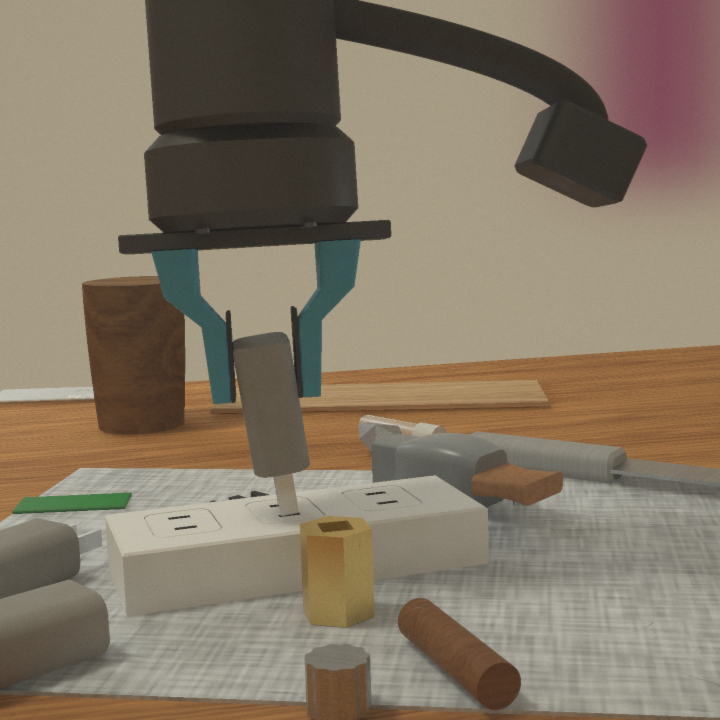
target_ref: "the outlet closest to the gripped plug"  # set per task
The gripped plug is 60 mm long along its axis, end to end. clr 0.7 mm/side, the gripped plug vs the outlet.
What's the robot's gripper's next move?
Swing the gripped plug's top 7° right, pivoting on its bottom. Twist it 10° counterclockwise, as seen from its top. Shift the gripped plug 1 mm left and 4 mm farther from the camera. Then guide it straight in.

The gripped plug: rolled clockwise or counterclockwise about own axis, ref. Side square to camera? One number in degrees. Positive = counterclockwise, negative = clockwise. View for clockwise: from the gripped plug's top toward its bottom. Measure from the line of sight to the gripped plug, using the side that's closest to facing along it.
2

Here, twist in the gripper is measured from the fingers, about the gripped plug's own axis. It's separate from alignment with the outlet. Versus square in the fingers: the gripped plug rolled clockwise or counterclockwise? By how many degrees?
counterclockwise, 2°

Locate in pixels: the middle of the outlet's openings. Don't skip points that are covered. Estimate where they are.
(284, 509)

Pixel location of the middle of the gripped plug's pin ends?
(288, 508)

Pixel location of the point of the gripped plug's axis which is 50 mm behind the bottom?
(264, 369)

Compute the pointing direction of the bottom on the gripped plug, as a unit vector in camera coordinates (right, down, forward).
[0.15, 0.97, 0.20]

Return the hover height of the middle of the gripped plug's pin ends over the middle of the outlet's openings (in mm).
2 mm

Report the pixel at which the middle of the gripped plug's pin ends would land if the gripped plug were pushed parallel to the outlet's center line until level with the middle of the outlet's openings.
(288, 513)
